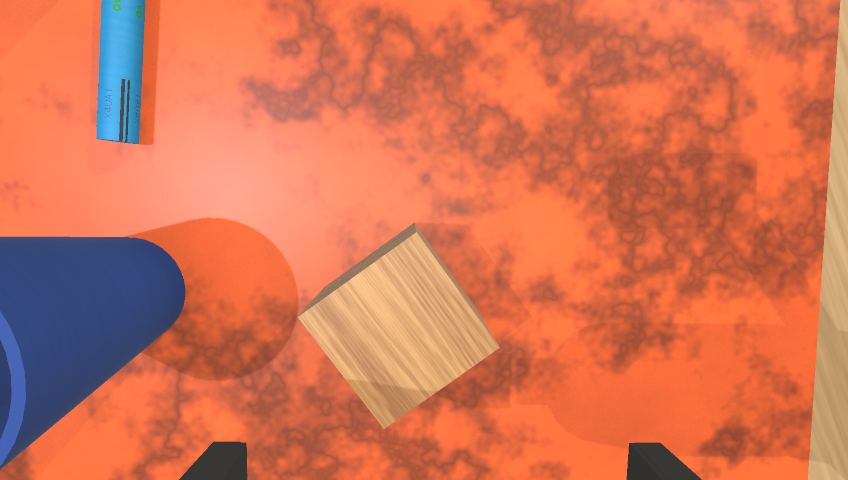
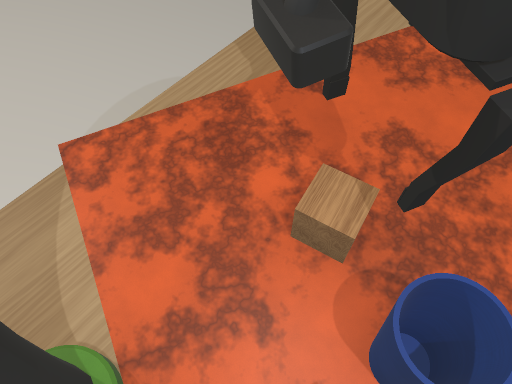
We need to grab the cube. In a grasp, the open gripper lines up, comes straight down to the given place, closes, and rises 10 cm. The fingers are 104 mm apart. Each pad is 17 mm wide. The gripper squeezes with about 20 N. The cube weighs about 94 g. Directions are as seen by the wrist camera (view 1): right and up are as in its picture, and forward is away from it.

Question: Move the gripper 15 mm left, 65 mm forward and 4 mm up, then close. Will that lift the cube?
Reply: No.

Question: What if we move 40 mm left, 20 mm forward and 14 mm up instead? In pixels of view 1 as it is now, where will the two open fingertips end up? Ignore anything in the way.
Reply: (143, 396) and (475, 398)

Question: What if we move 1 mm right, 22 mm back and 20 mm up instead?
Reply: (213, 432) and (672, 433)

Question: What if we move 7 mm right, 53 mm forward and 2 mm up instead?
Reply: (317, 397) and (584, 398)

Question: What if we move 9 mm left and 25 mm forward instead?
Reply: (248, 433) and (565, 433)
